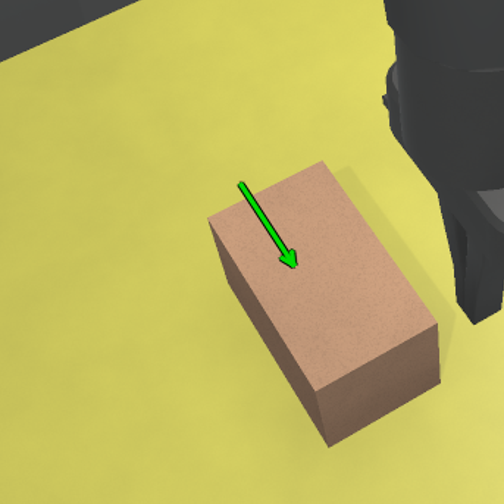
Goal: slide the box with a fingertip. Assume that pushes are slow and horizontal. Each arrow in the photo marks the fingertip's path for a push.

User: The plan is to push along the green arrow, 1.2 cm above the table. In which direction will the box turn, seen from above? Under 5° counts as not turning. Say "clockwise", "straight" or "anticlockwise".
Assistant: straight
